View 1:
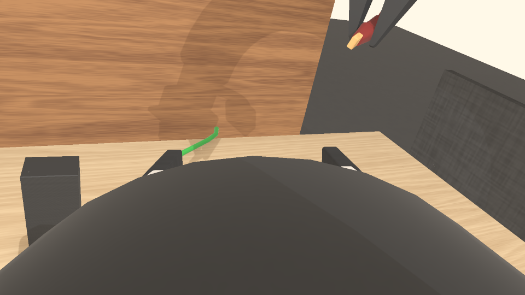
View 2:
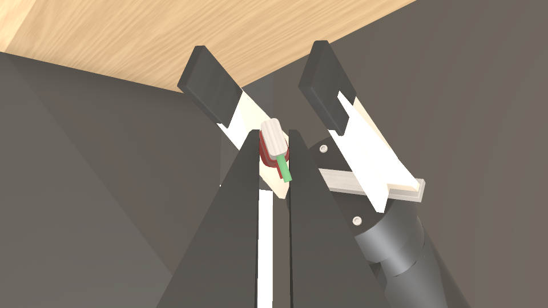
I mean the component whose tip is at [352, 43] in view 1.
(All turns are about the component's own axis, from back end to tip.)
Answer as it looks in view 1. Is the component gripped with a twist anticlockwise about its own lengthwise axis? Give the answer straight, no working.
no
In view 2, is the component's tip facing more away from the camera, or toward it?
away
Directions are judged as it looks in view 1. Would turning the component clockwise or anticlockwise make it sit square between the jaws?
anticlockwise
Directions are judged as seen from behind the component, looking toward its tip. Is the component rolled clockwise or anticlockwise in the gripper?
anticlockwise
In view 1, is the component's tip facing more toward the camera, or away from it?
toward
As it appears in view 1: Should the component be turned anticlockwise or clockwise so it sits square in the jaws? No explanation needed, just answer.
anticlockwise
